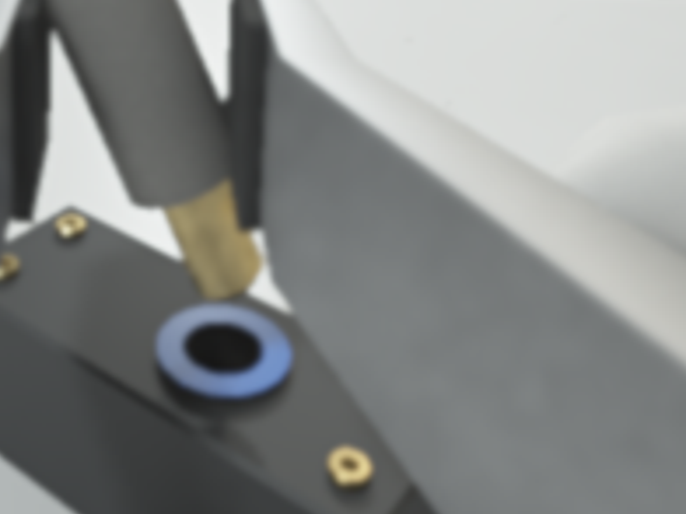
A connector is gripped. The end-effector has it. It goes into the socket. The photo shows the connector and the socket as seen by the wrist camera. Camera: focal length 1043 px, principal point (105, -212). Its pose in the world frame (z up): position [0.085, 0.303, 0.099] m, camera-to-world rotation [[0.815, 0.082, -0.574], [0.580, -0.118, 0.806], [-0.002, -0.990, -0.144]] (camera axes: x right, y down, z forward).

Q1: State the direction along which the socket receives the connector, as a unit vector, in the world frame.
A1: [0.00, 0.00, -1.00]
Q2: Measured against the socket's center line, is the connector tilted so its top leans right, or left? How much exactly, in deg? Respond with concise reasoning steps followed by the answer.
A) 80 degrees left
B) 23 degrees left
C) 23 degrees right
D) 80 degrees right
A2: Tip at (233, 283)
30 mm back along its center line: (128, 42)
If it were straight, that would be at (237, 26)
The difference has a component of 109.5 px left
At about 9.24 px/mm, that's 109.5 / 9.24 = 11.9 mm
Its top leans asin(11.9 / 30) = 23° that way, so its tip points right
Answer: B
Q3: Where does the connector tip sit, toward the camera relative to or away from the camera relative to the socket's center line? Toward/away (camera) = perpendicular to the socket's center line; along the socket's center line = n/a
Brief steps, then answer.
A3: Tip at (233, 283), socket at (223, 347)
Gap along the axis ≈ 6.7 mm
Pushed straight in, it lands at (232, 338)
Its miss has a component of 10.7 px away from the camera
Scale that way ≈ 5.94 px/mm
Offset = 10.7 / 5.94 = 1.8 mm
Answer: Away
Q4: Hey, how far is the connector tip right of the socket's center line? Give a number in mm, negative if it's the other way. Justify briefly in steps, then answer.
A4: Tip at (233, 283), socket at (223, 347)
Gap along the axis ≈ 6.7 mm
Pushed straight in, it lands at (232, 338)
Its miss has a component of 9.3 px right
Scale that way ≈ 9.03 px/mm
Offset = 9.3 / 9.03 = 1.0 mm
Answer: 1.0
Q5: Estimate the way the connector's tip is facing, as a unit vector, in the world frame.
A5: [0.35, 0.18, -0.92]
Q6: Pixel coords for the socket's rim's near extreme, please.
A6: (222, 376)
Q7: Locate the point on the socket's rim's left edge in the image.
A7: (182, 344)
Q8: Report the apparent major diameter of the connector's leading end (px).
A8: 52 px
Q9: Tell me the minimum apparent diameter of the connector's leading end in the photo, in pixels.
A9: 29 px
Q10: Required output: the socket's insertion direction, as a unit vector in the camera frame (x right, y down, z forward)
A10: [0.00, 0.99, 0.14]
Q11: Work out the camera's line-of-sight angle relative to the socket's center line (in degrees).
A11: 54 degrees
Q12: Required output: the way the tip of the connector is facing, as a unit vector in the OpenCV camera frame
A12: [0.39, 0.92, 0.08]
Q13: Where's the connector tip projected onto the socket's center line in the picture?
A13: (224, 292)
